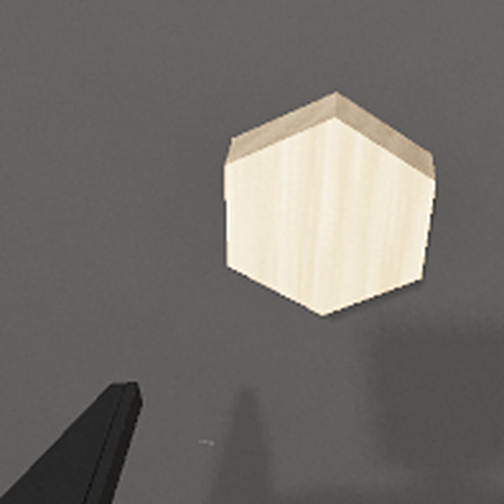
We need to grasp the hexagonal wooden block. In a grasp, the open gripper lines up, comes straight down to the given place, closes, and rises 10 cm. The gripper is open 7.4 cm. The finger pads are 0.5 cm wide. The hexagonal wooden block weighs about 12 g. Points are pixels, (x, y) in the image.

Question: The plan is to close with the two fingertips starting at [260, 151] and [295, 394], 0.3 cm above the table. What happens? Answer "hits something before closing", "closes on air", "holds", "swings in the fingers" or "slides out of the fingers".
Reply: hits something before closing
